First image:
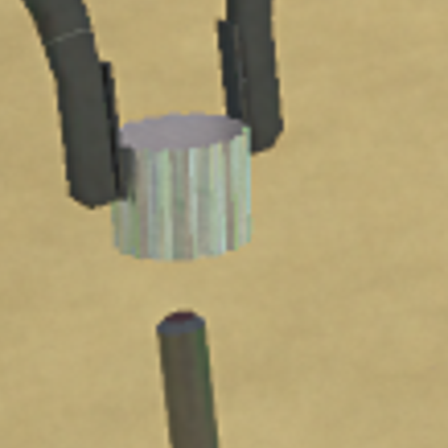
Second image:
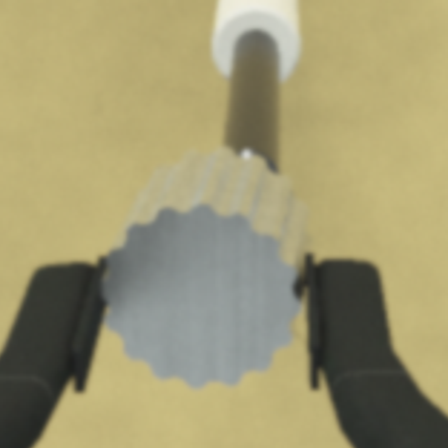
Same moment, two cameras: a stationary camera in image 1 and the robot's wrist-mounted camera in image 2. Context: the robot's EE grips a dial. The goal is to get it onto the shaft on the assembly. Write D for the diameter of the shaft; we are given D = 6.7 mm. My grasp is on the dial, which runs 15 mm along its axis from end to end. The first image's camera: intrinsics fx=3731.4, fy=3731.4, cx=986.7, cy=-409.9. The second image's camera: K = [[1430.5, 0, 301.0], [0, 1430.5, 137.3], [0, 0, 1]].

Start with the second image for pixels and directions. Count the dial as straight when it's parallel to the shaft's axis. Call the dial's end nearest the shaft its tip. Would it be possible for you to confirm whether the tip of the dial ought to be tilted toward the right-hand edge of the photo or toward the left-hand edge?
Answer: It ought to be tilted toward the left-hand edge.

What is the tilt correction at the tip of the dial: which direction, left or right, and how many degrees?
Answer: Left, 5°

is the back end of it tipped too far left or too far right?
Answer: left

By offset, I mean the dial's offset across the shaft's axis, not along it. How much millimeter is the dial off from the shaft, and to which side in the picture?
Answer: 3 mm to the left

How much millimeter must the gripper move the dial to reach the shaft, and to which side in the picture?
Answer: 3 mm to the right

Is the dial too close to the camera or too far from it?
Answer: Too far
